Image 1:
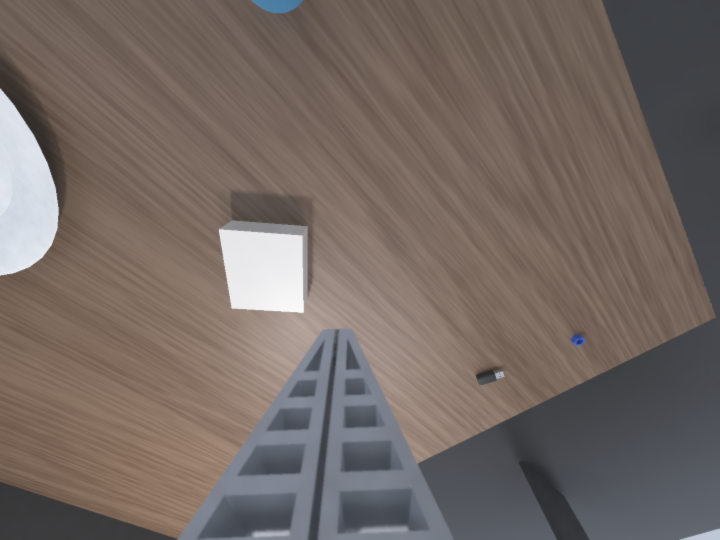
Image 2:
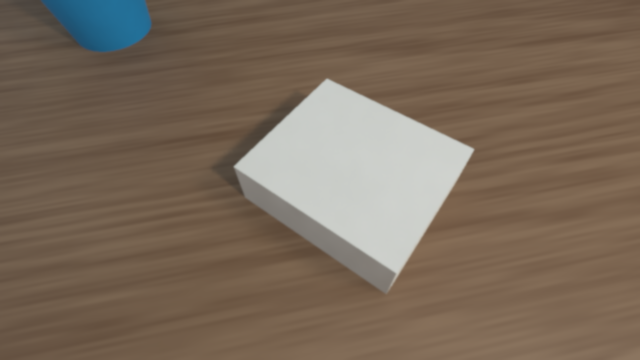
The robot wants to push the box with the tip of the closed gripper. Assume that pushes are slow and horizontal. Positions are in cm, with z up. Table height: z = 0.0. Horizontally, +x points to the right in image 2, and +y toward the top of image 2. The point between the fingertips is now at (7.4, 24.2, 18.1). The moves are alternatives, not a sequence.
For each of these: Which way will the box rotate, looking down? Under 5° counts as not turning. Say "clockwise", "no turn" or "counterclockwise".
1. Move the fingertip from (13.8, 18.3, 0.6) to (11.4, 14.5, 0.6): clockwise
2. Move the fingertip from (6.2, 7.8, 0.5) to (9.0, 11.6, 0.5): counterclockwise
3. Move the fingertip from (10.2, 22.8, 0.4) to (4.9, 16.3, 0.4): counterclockwise
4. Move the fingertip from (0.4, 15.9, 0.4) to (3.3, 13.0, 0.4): counterclockwise
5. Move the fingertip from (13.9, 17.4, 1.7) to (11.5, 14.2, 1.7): clockwise
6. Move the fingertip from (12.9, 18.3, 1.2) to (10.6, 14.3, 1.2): clockwise
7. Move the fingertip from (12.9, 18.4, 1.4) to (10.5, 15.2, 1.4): clockwise
